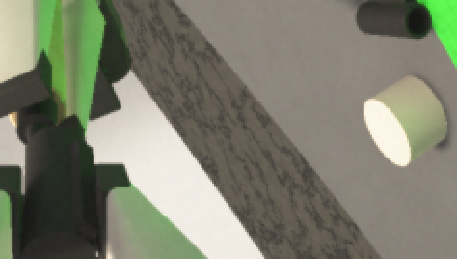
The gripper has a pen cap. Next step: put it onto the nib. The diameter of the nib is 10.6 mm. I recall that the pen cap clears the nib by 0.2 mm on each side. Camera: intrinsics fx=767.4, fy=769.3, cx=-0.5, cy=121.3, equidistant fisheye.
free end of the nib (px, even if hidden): (36, 146)
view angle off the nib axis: 31 deg
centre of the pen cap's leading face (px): (57, 152)
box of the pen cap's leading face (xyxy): [25, 124, 88, 178]
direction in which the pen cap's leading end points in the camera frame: [0.05, -0.49, 0.87]
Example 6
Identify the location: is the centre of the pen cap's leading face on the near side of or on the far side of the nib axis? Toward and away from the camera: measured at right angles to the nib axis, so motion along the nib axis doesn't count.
near side
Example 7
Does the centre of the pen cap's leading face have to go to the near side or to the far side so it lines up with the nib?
far side
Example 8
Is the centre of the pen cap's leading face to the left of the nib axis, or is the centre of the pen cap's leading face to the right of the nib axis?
right
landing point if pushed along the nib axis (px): (57, 141)
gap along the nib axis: 5 mm
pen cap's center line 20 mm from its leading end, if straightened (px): (58, 204)
